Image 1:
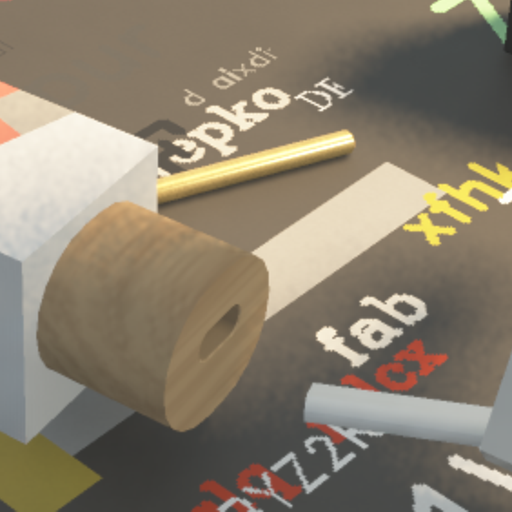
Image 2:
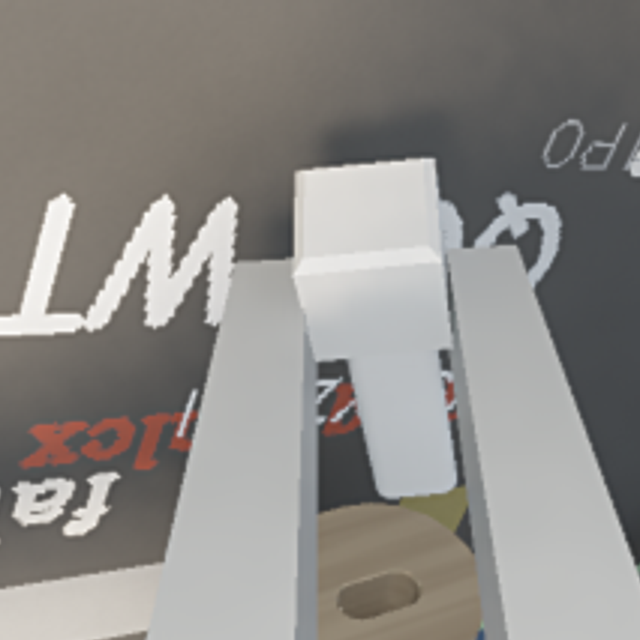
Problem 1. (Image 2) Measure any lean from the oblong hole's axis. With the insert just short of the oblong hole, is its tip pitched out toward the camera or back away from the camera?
Back away from the camera
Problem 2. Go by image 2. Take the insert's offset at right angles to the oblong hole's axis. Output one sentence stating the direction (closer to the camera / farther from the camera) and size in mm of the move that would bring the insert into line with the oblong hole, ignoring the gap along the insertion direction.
Move it 3.4 mm closer to the camera.
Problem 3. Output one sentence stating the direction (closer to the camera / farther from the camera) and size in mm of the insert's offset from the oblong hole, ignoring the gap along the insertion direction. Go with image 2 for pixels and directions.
The insert is 3.4 mm farther from the camera.
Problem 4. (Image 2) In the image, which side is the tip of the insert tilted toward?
Right
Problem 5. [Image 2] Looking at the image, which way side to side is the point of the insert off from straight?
Right
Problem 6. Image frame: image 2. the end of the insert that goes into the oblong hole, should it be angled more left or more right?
left
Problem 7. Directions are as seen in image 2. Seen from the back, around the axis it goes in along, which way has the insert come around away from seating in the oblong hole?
Clockwise
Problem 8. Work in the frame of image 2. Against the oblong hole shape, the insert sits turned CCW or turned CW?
CW
